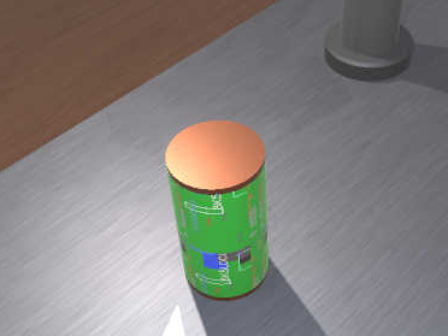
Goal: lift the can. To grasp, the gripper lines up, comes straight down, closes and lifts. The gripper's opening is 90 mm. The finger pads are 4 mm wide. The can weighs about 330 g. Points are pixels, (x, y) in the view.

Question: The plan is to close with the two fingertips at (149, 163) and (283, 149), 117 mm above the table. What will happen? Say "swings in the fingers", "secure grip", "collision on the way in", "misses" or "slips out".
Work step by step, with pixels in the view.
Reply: Way in: clear.
The fingers overlap it by 5 mm from their tips.
Width at the pads: 65 mm
Once gripped, the pads press on it head-on.
Weight: about 330 g
Center of mass: (221, 214), 4 mm horizontally from the middle of where it's gripped
The pads can hold that.
Answer: secure grip
